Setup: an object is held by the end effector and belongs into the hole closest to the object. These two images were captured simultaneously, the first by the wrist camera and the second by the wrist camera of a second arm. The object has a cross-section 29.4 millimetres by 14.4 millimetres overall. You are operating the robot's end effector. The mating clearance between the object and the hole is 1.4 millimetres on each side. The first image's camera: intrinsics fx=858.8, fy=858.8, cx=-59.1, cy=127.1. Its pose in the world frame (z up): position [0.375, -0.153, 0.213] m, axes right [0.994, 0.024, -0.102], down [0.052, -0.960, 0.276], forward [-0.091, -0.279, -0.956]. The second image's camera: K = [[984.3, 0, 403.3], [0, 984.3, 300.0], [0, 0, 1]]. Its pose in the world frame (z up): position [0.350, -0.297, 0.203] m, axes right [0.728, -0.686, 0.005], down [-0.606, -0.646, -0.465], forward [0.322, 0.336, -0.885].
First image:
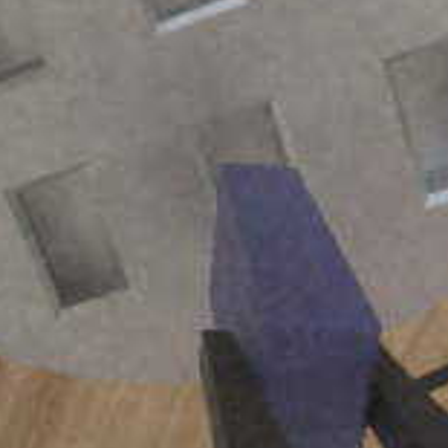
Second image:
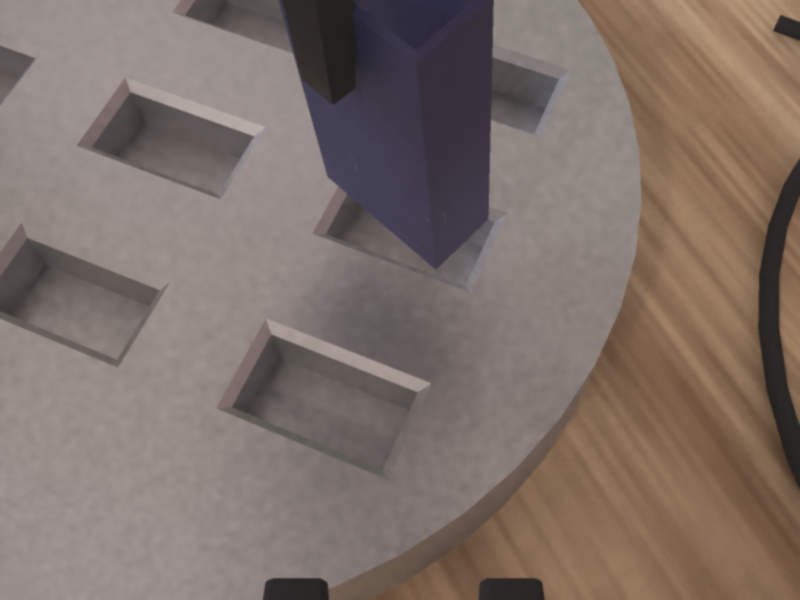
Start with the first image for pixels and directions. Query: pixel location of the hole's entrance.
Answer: [255, 184]
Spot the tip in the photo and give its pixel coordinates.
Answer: [250, 231]
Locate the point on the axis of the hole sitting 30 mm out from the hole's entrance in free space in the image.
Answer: [294, 237]
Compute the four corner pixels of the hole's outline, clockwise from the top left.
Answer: [196, 132], [272, 106], [314, 234], [239, 258]
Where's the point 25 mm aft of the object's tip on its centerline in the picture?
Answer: [268, 286]
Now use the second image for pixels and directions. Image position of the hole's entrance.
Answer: [410, 223]
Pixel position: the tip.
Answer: [407, 200]
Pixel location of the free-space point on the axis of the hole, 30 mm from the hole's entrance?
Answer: [412, 136]
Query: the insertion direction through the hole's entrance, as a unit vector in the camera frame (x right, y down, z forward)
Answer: [0.00, 0.46, 0.89]
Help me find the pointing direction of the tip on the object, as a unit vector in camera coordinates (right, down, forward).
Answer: [0.07, 0.39, 0.92]
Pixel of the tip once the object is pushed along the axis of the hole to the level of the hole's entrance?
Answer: [406, 248]
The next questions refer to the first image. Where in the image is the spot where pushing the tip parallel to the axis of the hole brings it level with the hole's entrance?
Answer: [231, 199]
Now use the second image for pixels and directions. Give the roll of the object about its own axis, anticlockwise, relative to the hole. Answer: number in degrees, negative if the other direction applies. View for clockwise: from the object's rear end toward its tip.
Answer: -22
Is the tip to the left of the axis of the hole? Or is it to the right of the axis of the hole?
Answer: Left
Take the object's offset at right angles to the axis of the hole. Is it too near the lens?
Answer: Yes
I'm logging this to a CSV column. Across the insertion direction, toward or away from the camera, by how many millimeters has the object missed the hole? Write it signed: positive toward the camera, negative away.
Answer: 6
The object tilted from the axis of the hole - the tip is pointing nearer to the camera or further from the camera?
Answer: Further
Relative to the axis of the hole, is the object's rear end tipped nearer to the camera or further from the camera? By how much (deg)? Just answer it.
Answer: 5° nearer
